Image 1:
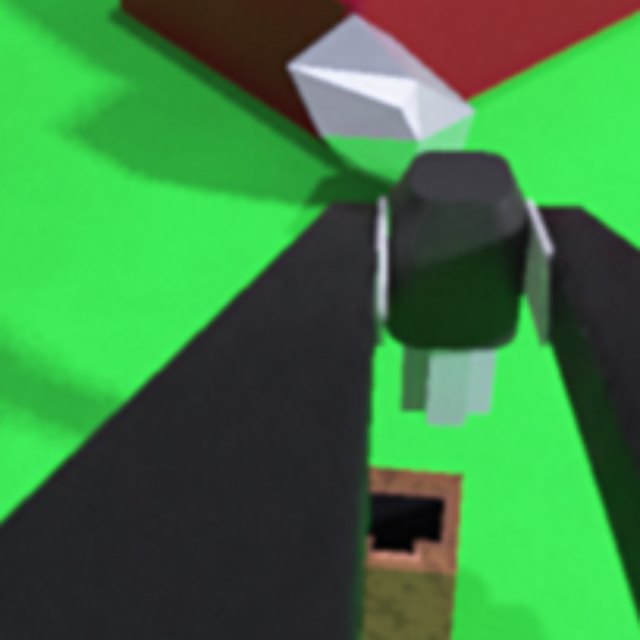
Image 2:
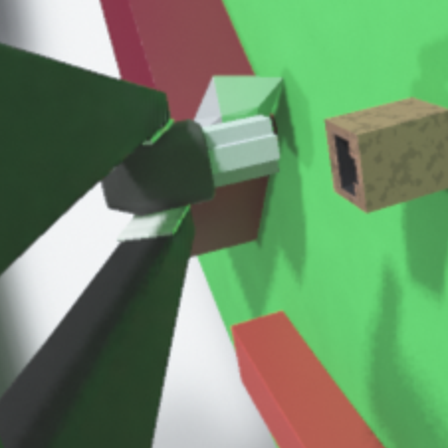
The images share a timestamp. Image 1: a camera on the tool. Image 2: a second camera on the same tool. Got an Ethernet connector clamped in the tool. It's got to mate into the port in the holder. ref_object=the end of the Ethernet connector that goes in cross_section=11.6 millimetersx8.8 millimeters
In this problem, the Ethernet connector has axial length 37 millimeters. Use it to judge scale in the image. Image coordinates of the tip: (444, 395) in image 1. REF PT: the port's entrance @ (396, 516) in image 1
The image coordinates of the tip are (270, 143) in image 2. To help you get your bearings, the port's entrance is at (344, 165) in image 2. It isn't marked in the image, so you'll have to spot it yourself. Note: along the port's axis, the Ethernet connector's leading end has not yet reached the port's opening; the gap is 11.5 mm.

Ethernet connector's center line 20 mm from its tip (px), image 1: (453, 282)
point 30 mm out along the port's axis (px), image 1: (401, 353)
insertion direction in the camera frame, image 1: [-0.01, 0.79, 0.61]
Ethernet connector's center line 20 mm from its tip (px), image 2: (179, 163)
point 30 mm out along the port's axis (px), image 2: (204, 201)
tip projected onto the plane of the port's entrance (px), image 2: (320, 131)
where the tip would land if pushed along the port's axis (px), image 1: (440, 452)

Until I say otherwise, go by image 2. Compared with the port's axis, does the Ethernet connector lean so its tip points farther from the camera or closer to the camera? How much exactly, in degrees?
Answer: 1° farther

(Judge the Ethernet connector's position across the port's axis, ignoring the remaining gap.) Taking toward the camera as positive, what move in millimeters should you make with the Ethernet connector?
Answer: 9.1 mm

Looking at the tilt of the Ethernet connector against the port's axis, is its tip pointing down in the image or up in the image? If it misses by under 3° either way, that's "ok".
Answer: ok

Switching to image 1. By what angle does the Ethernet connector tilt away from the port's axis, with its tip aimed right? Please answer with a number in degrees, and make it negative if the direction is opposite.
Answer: -1
